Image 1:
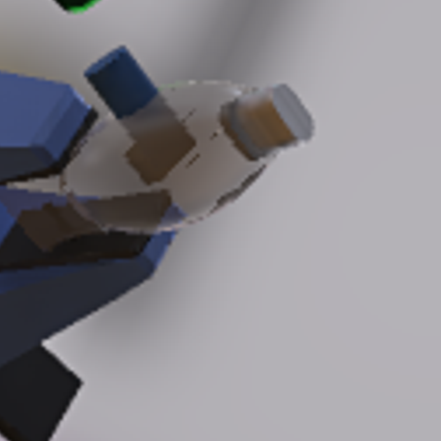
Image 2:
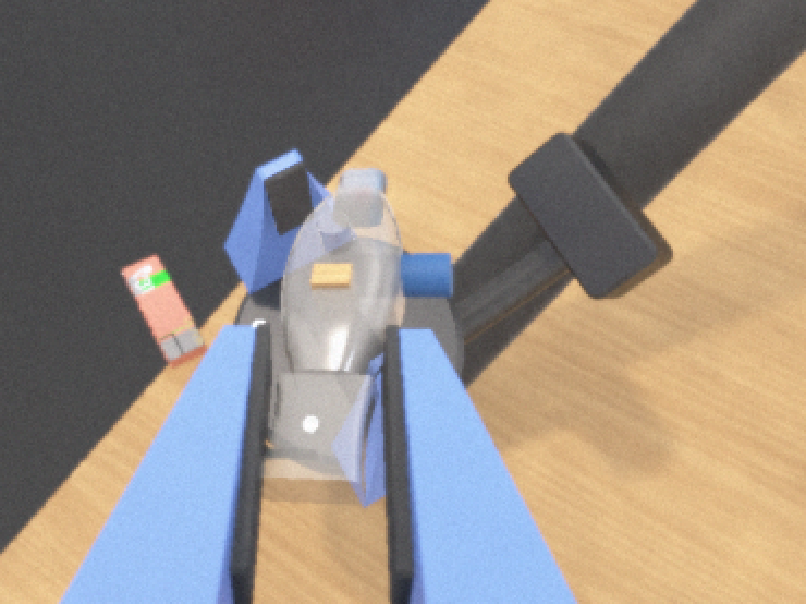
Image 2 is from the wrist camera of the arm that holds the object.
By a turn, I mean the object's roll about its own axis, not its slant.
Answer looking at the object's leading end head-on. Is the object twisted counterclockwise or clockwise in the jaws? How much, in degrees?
10.9 deg clockwise
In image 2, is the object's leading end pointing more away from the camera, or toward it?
Away
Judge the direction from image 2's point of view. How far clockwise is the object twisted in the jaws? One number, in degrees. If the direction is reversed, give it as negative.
-10.9
